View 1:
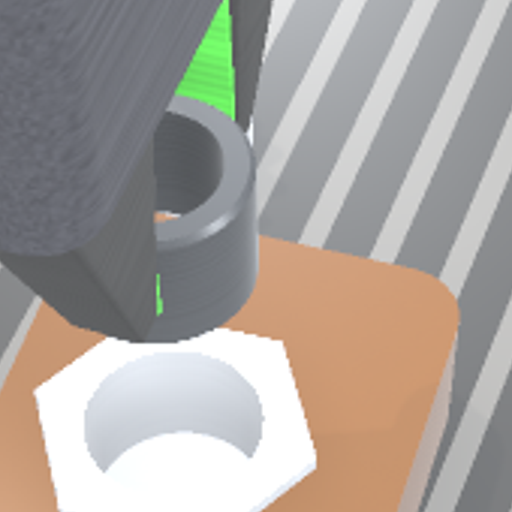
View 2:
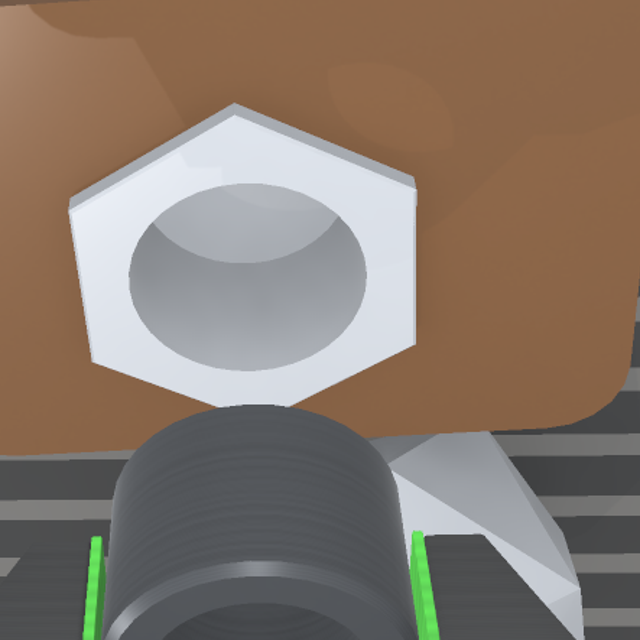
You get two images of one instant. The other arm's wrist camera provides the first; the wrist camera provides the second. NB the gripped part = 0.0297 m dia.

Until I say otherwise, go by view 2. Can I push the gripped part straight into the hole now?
Yes. It's lined up and straight, so slide it straight in.
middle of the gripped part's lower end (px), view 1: (158, 266)
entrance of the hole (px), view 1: (173, 422)
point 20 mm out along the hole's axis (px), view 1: (165, 344)
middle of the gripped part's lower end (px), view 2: (255, 510)
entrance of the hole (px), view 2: (247, 281)
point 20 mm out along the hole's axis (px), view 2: (251, 390)
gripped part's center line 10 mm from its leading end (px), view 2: (258, 588)
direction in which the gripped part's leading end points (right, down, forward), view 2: [0.02, -0.53, 0.85]
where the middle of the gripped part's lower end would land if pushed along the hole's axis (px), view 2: (247, 281)
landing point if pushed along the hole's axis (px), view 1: (172, 422)
